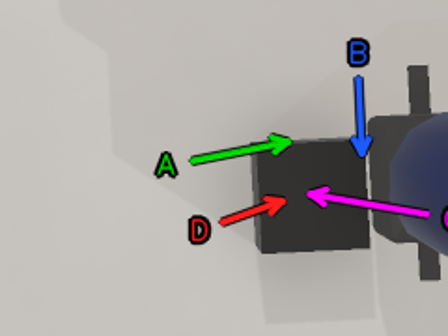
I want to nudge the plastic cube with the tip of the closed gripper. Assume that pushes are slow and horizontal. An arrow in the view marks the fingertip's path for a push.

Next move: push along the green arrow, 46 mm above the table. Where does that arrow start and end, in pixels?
From (192, 160) to (287, 142)

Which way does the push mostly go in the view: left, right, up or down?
right

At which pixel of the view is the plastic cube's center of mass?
(308, 193)

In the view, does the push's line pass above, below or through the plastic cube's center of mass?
Above it

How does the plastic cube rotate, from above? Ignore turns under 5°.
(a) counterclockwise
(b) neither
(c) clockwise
c
